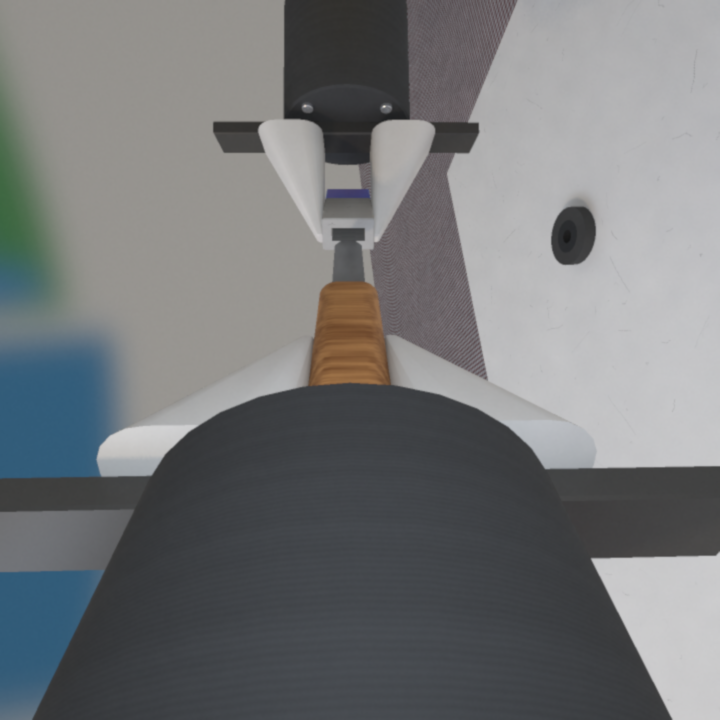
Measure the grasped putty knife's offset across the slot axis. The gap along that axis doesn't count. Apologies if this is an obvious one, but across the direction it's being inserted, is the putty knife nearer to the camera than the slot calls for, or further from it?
further
